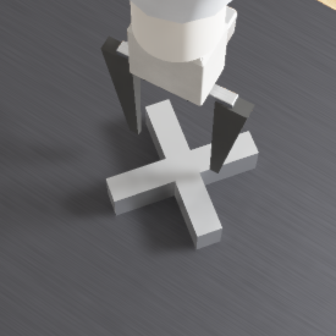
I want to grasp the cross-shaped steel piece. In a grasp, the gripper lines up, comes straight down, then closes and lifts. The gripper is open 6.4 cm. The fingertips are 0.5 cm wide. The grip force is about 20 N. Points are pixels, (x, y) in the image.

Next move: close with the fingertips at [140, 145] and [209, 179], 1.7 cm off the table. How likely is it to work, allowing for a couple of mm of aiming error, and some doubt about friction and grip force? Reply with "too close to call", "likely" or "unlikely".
too close to call
